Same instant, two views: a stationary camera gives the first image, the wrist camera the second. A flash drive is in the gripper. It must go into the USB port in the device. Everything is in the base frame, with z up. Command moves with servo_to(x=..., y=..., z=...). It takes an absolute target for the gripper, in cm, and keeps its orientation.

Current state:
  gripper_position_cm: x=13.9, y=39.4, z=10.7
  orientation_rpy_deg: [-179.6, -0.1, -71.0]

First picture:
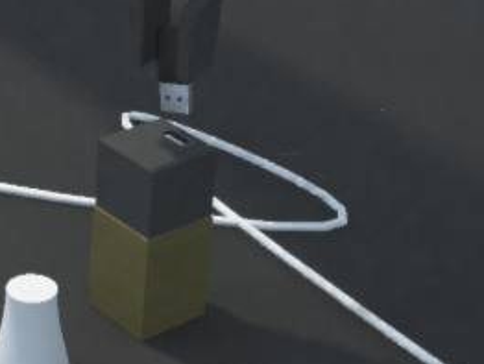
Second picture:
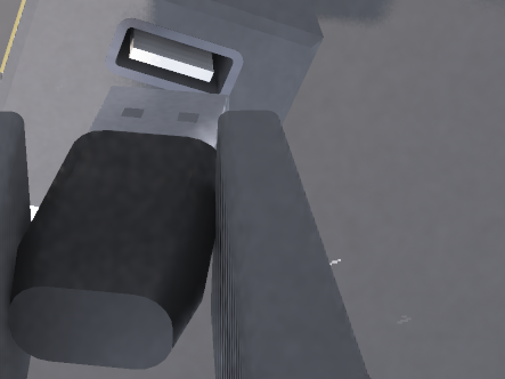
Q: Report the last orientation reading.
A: [-179.6, -0.1, -71.0]
